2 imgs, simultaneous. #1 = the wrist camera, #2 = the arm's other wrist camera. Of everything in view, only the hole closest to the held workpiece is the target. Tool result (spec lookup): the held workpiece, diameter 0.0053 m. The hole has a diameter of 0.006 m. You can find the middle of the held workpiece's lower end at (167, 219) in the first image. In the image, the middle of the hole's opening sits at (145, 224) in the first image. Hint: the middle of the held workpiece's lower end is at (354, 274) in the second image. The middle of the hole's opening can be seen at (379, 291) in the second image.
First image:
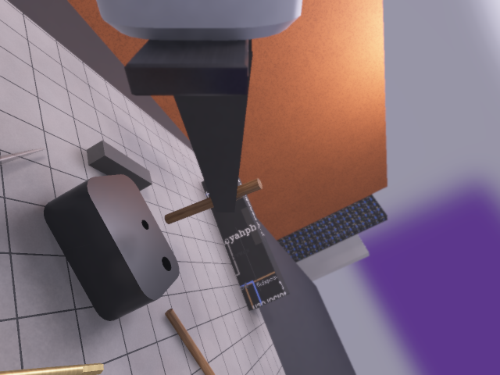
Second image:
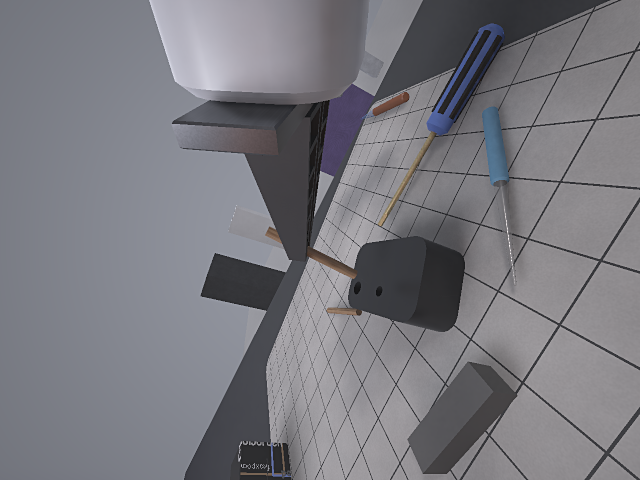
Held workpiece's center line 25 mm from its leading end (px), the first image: (208, 203)
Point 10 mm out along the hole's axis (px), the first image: (160, 216)
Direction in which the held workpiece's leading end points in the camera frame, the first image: [-0.89, 0.34, 0.31]
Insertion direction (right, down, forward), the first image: [-0.88, 0.46, 0.15]
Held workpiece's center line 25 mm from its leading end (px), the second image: (315, 254)
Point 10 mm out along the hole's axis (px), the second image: (363, 286)
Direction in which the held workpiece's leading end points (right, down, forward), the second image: [0.87, 0.45, 0.19]
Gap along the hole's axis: 15.3 mm
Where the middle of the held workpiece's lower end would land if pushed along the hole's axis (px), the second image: (377, 281)
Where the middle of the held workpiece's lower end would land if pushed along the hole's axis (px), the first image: (143, 232)

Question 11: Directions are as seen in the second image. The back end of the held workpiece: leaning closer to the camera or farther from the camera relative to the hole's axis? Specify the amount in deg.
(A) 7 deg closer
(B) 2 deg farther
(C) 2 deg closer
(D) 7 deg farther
D

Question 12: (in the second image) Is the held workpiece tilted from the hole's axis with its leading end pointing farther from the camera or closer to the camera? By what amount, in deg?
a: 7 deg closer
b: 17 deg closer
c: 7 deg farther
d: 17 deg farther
a

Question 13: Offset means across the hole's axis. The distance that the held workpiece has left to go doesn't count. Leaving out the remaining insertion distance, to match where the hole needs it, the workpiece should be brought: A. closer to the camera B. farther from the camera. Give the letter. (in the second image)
A

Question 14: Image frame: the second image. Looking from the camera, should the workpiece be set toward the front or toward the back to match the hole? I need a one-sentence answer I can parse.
It should be set toward the front.

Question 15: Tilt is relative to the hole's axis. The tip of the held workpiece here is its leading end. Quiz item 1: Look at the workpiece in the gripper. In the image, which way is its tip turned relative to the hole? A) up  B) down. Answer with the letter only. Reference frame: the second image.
B

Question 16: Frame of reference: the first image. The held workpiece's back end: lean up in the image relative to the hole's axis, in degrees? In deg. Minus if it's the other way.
-6

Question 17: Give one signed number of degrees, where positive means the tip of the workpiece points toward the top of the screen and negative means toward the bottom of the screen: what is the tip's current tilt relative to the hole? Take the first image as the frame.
6
